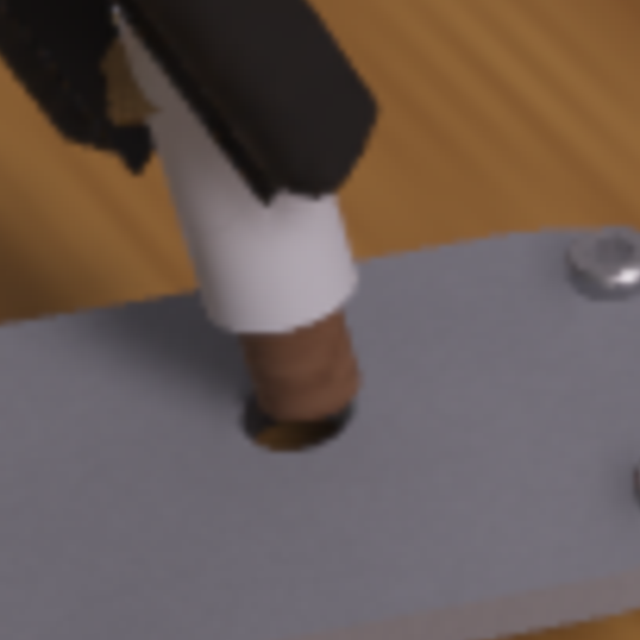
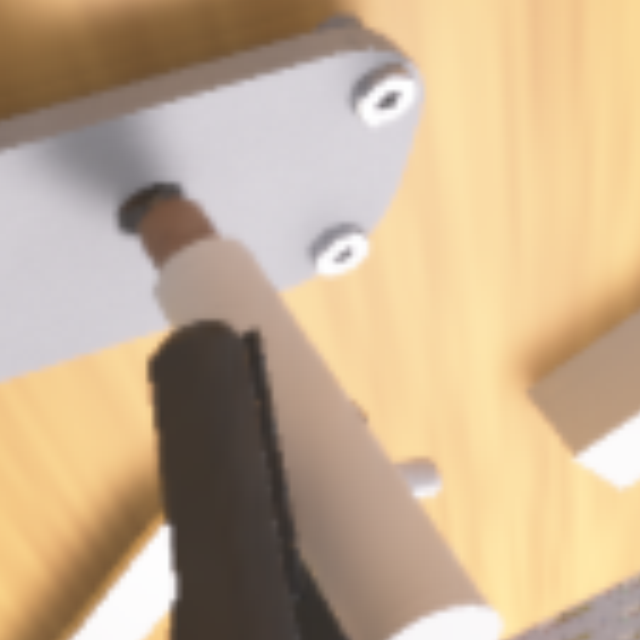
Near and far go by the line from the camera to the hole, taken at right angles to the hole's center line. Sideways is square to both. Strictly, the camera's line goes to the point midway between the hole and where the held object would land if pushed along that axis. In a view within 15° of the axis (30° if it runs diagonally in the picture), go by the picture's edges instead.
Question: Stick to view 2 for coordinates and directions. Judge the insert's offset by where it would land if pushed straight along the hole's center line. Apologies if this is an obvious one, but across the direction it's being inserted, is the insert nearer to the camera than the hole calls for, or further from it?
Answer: further

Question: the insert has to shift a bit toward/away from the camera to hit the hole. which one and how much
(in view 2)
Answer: toward, 0.9 mm

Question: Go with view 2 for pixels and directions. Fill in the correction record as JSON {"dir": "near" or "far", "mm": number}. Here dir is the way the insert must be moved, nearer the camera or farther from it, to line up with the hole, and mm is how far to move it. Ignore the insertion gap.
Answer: {"dir": "near", "mm": 0.9}

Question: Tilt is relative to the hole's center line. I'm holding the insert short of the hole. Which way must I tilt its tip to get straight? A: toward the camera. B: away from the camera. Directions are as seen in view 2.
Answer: A

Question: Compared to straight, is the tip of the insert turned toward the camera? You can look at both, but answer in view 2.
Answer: No

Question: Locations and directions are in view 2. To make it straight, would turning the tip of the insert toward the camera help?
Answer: Yes

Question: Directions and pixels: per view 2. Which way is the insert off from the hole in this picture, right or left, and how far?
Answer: Right, 0.8 mm
